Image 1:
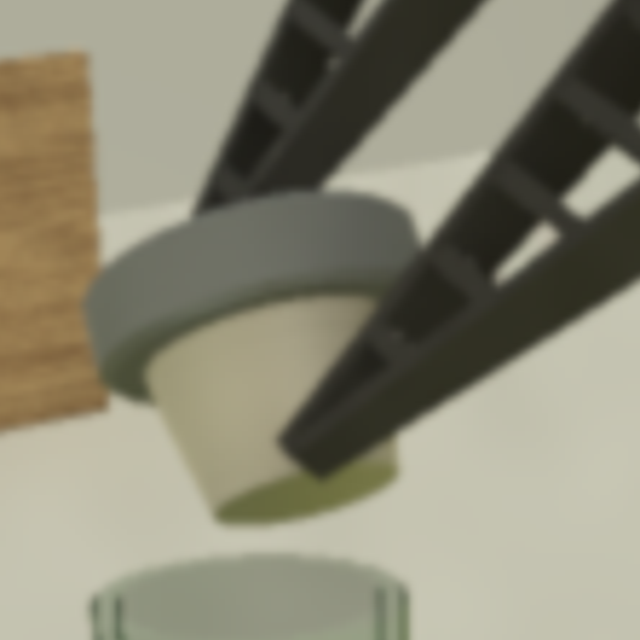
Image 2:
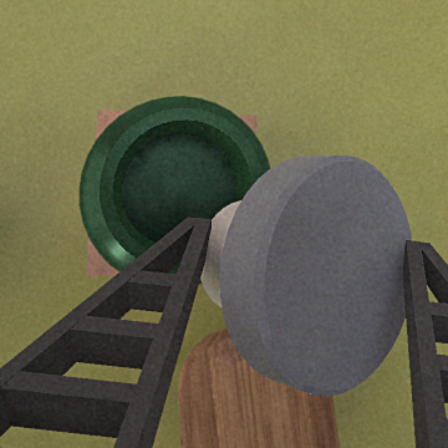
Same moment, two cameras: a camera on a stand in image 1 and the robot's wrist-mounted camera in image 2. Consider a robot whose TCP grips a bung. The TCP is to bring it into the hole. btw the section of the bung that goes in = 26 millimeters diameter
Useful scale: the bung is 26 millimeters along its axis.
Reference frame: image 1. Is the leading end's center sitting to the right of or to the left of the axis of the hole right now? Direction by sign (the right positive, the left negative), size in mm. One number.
6.3
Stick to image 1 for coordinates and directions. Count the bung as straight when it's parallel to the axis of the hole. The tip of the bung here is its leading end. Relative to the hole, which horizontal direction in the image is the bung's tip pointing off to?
Right
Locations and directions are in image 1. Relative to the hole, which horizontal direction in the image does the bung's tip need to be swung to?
Left
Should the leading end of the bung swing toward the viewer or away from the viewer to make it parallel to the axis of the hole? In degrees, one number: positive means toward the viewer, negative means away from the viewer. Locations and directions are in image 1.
-29
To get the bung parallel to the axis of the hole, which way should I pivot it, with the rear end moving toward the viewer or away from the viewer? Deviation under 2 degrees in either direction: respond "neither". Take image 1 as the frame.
Toward
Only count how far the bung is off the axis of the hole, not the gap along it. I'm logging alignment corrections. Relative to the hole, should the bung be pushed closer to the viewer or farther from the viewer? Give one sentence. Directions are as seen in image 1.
It should be pushed closer to the viewer.
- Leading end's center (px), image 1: (306, 495)
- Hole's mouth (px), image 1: (248, 598)
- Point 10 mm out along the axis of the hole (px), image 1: (243, 499)
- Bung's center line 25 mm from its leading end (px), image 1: (249, 272)
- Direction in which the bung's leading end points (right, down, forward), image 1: [0.21, 0.94, -0.26]
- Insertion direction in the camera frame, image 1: [0.07, 0.96, 0.26]
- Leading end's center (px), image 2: (243, 254)
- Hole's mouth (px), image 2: (183, 187)
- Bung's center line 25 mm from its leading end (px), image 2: (341, 270)
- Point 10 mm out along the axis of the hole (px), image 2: (185, 186)
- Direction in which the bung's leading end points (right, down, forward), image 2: [-0.70, 0.09, 0.71]
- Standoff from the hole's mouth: 6.0 mm
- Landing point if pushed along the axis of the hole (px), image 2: (239, 251)
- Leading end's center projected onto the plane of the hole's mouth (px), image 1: (308, 551)
